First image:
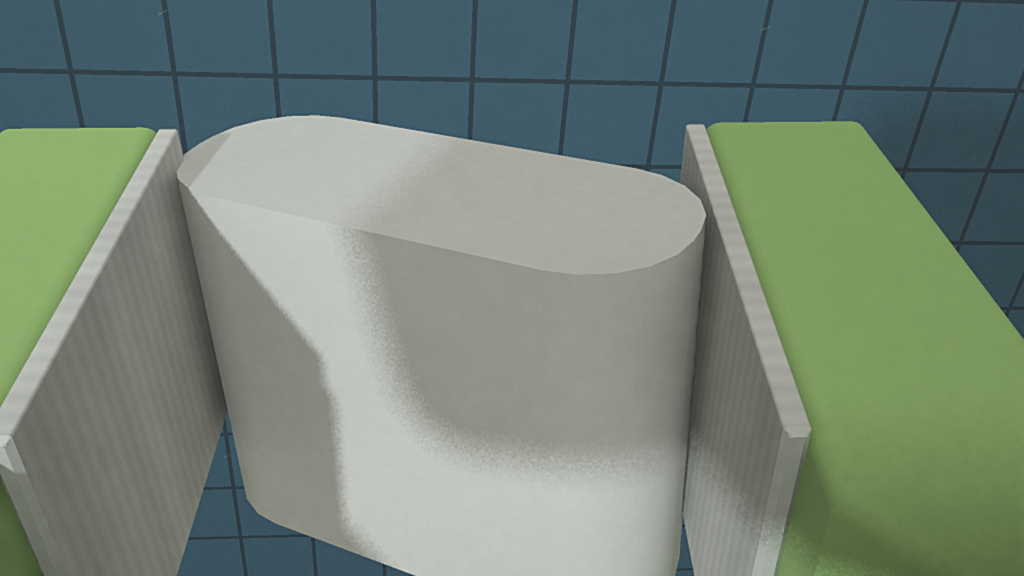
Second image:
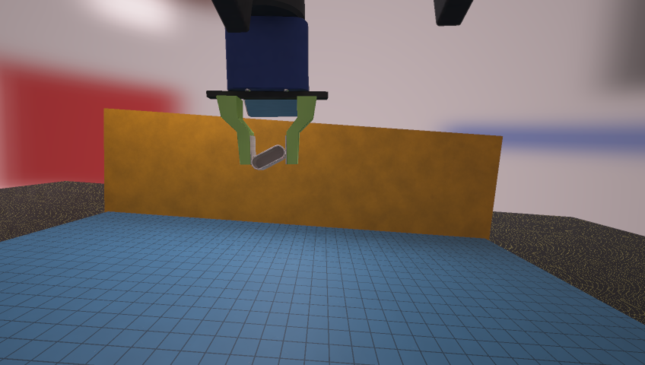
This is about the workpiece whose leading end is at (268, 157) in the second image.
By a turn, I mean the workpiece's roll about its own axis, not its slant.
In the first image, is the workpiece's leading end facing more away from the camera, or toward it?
away
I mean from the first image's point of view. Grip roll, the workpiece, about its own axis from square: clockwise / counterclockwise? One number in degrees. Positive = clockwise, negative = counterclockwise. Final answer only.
+27
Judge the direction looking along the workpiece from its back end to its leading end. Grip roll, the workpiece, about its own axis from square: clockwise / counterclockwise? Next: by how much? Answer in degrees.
clockwise, 27 degrees
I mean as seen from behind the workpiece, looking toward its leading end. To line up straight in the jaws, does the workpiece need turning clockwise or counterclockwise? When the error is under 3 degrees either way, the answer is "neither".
counterclockwise
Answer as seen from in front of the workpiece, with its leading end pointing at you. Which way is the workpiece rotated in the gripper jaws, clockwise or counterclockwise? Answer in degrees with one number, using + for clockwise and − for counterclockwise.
-27
